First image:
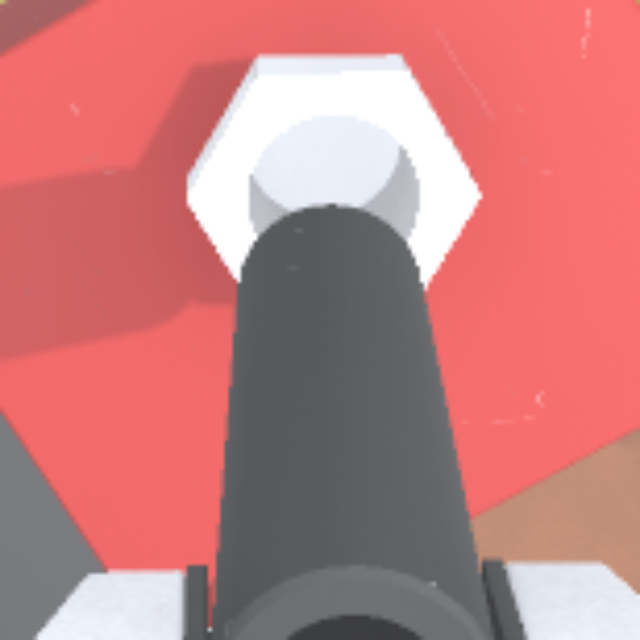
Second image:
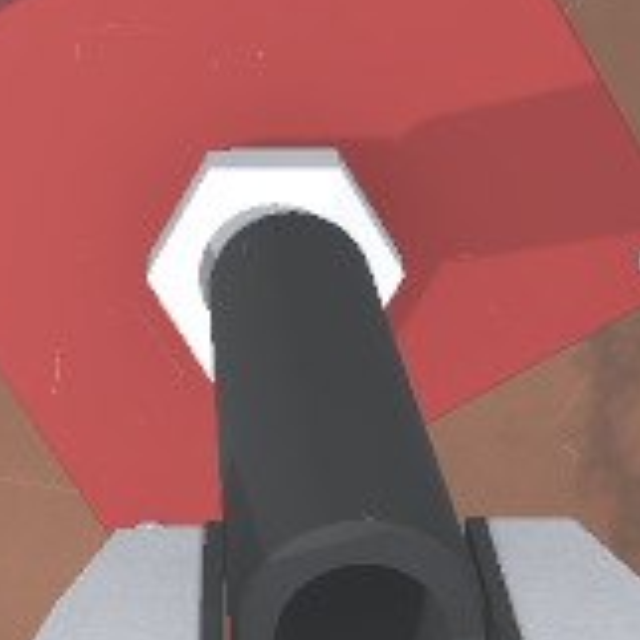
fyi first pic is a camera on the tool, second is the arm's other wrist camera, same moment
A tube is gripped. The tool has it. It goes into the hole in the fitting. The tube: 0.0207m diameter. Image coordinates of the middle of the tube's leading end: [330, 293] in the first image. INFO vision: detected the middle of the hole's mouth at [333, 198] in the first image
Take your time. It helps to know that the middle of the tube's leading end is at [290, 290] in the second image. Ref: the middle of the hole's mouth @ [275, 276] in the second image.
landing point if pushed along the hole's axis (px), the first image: [321, 239]
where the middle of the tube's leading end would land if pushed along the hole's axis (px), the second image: [286, 240]
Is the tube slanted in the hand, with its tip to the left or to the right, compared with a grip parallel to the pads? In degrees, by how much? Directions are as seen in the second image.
2 degrees left
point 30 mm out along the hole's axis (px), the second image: [281, 360]
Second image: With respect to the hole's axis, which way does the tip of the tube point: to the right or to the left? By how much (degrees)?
2 degrees left
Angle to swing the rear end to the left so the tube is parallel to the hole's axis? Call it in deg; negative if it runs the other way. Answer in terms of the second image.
2
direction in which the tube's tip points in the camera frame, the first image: [0.03, -0.23, 0.97]
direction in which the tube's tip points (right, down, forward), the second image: [-0.03, -0.21, 0.98]
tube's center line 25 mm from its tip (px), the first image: [335, 380]
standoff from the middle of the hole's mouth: 19.7 mm
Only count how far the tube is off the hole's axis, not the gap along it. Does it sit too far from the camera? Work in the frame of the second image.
No.
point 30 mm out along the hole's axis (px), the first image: [349, 279]
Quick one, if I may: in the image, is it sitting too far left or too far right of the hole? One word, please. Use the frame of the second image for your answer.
right
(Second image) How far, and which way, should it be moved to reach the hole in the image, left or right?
1.9 mm left
